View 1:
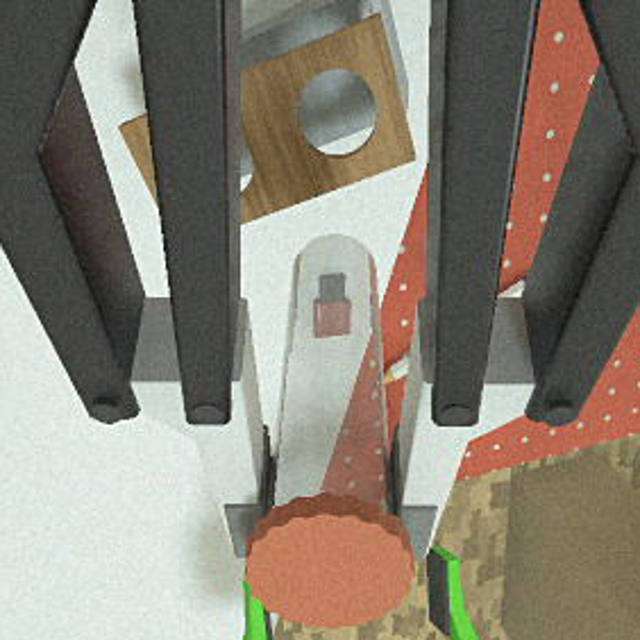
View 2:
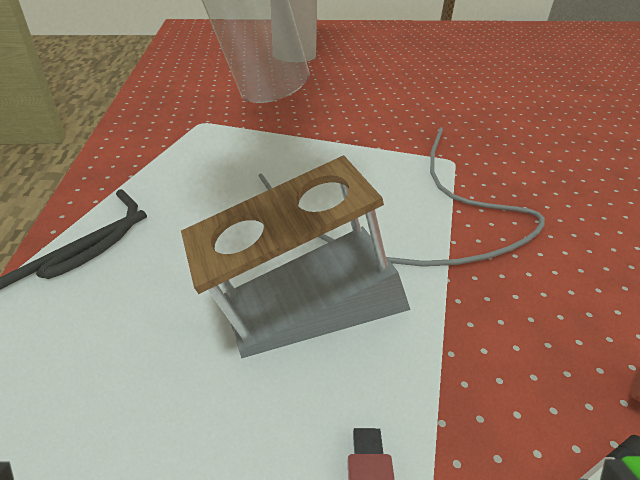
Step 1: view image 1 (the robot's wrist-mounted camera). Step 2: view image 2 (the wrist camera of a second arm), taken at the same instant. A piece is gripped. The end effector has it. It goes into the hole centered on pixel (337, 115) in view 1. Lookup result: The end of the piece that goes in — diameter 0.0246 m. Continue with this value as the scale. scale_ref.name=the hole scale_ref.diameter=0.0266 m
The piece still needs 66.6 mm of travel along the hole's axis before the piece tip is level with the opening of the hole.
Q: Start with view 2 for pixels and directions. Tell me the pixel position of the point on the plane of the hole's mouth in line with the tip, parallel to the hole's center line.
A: [324, 224]
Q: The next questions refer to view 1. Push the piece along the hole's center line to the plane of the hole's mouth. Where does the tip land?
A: [335, 187]
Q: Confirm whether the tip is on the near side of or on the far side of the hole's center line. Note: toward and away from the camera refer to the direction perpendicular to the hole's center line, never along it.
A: far side
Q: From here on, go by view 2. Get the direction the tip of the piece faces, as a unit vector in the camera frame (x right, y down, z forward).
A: [0.26, 0.69, 0.68]
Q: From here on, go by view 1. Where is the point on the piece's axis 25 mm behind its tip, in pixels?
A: [333, 318]
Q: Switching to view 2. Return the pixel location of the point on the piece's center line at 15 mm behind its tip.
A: [260, 41]
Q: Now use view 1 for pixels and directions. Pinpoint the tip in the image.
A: [334, 275]
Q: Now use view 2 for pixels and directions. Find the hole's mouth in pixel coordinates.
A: [322, 192]
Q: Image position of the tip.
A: [275, 85]
